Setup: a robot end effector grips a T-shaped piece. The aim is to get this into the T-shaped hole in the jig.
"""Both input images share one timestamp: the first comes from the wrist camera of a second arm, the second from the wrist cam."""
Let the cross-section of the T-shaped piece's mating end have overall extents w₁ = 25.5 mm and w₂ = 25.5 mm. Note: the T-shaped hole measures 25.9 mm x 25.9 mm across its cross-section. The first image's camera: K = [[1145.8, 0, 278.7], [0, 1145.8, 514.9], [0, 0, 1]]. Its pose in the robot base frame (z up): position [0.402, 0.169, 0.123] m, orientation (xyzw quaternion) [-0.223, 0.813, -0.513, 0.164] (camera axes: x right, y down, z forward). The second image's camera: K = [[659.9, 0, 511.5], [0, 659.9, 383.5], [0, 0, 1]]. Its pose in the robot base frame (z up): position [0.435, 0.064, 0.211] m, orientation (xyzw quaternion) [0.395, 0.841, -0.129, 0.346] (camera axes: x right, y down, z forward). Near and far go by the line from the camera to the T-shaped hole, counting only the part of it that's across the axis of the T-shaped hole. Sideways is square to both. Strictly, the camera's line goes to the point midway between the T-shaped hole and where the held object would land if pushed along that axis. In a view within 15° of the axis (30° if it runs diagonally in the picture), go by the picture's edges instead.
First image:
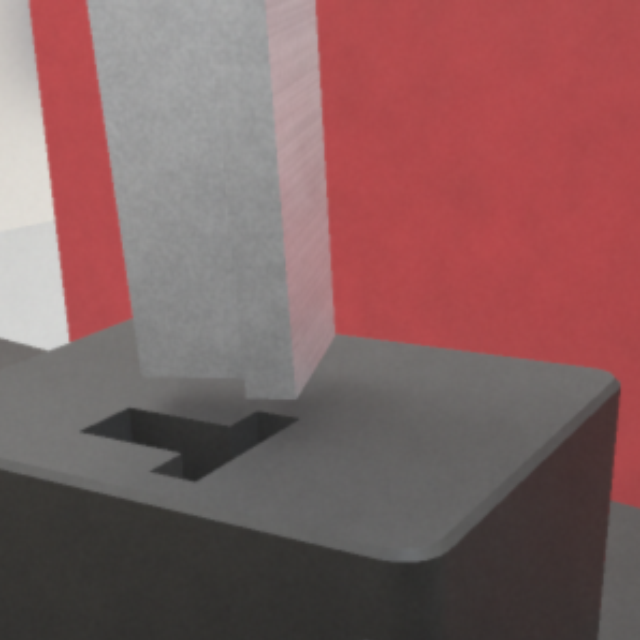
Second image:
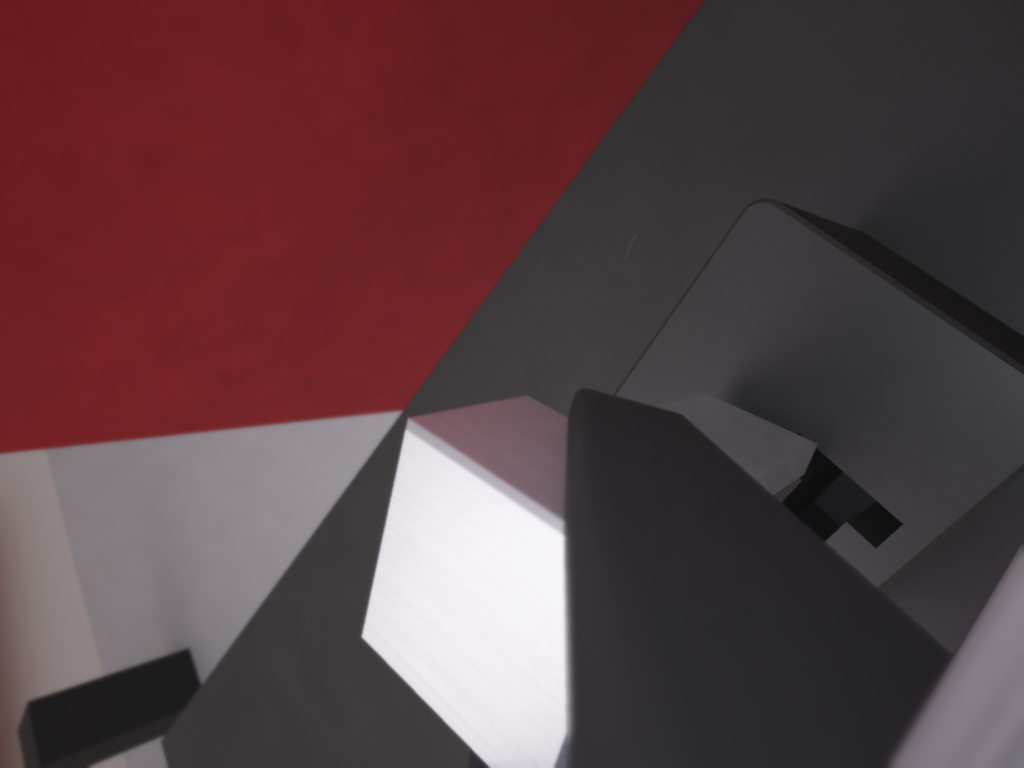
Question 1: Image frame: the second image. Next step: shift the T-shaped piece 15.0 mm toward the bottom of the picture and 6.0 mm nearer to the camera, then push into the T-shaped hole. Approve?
No. Swing the T-shaped piece's back end 4° toward the top of the picture, pivoting on its leading end. Roll it 17° clockwise, as seen from its back end. Then make that move, and push it straight in.

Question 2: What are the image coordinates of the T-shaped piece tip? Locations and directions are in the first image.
[234, 364]

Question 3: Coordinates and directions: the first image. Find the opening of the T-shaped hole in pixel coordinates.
[175, 433]

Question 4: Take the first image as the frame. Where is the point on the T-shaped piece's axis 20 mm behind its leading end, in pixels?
[220, 231]

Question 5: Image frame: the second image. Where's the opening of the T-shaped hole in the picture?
[806, 517]

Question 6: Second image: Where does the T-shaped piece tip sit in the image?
[737, 468]

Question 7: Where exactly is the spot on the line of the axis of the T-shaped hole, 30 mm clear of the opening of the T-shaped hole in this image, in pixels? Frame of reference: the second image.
[747, 551]

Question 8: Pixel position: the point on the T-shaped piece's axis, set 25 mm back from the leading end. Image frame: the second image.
[688, 495]

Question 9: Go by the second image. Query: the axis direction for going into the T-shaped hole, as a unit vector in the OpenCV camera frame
[0.68, -0.06, 0.73]

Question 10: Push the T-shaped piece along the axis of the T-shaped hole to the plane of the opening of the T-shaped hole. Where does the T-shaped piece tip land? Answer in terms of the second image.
[748, 465]

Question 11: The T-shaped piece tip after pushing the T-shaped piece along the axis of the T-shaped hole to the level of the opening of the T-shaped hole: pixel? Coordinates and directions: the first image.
[236, 398]

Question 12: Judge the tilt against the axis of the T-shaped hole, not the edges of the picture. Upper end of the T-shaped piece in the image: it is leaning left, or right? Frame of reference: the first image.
left

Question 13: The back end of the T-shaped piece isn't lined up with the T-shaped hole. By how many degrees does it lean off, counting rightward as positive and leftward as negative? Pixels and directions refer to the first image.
-3°
